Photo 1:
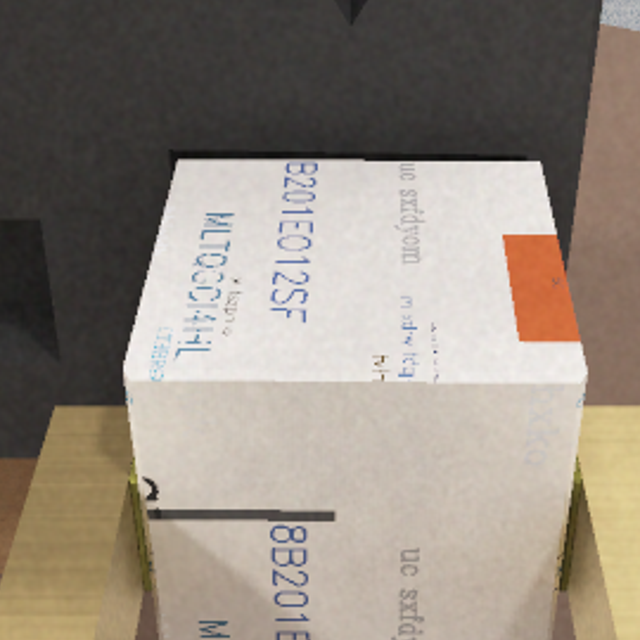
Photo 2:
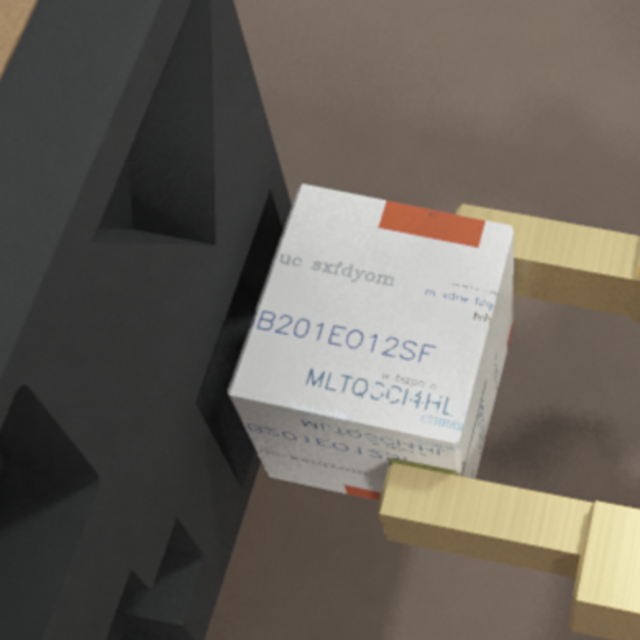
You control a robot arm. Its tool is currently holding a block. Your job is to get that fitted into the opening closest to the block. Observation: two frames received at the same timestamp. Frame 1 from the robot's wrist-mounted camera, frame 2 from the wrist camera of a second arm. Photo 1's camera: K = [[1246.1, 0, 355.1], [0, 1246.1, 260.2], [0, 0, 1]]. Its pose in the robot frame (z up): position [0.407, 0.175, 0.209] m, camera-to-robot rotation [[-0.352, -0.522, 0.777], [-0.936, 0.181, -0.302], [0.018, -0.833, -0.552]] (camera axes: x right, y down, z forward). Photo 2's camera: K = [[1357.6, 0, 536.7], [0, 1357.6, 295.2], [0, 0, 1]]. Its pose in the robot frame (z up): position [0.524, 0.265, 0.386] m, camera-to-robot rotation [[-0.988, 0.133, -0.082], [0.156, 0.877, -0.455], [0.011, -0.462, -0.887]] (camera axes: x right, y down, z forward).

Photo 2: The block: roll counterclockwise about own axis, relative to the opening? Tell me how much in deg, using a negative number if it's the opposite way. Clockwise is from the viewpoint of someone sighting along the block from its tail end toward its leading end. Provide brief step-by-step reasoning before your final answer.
Across its leading end, its midline runs from [248, 434] to [312, 242]
Matched to the opening, that would run from [248, 434] to [313, 243]
So it's rolled about 1° counterclockwise
Final answer: 1

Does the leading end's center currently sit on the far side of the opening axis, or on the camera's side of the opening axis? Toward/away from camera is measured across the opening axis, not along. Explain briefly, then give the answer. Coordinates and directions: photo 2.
Photo 2: leading end at [281, 335], opening at [255, 344]
Photo 1: leading end at [358, 303], opening at [346, 299]
Let g be the gap along the axis, d the offset away from photo 2's camera, and s the offset downward in photo 2
s ≈ -3.4 mm
In photo 2 it looks 5.6 mm out along the axis: 0.96 g + 0.27 d = 5.6
In photo 1 it looks 0.7 mm out along the axis: 0.58 g + 0.75 d + 0.32 s = 0.7
Solving: g = 6.6 mm, d = -2.7 mm
Final answer: Camera's side

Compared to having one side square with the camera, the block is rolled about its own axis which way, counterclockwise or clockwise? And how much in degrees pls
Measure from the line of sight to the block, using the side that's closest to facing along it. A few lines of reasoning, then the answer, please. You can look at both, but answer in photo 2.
Across its leading end, its midline runs from [248, 434] to [312, 242]
Square to the camera, that would run from [258, 441] to [305, 229]
So it's rolled about 22° clockwise
Final answer: 22° clockwise
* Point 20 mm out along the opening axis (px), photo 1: [345, 374]
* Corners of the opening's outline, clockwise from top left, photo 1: [168, 149], [527, 155], [498, 427], [188, 423]
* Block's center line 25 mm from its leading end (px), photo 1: [356, 405]
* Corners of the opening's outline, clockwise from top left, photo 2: [270, 187], [304, 297], [242, 490], [195, 403]
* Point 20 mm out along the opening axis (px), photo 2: [335, 360]
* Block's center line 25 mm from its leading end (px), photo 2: [383, 356]
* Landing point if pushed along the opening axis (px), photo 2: [255, 330]
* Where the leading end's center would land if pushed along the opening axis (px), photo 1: [358, 280]
